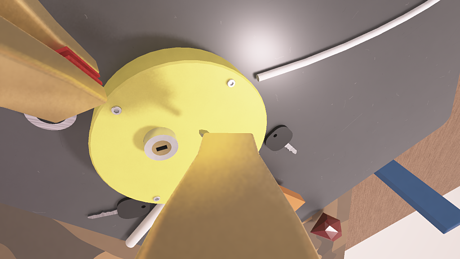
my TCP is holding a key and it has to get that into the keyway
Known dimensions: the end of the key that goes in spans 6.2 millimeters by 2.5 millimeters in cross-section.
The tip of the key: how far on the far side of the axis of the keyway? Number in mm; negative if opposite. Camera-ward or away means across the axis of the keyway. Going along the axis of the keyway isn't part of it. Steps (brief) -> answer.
Leading end at [200, 131], keyway at [161, 148]
Gap along the axis ≈ 6.7 mm
Pushed straight in, it lands at [197, 125]
Its miss has a component of 11.4 px toward the camera
Scale that way ≈ 1.24 px/mm
Offset = 11.4 / 1.24 = 9.2 mm
Answer: -9.2

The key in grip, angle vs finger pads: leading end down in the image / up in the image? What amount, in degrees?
Unclear from this view: somewhere between 15° up and 22° down. I'd look again from closer, or from another side.

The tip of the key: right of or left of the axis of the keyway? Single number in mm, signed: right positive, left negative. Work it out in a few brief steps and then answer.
Leading end at [200, 131], keyway at [161, 148]
Gap along the axis ≈ 6.7 mm
Pushed straight in, it lands at [197, 125]
Its miss has a component of 41.1 px right
Scale that way ≈ 1.61 px/mm
Offset = 41.1 / 1.61 = 25.5 mm
Answer: 25.5

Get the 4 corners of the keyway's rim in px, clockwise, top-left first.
[155, 147], [166, 144], [167, 148], [157, 151]

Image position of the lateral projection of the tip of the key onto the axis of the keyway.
[163, 154]
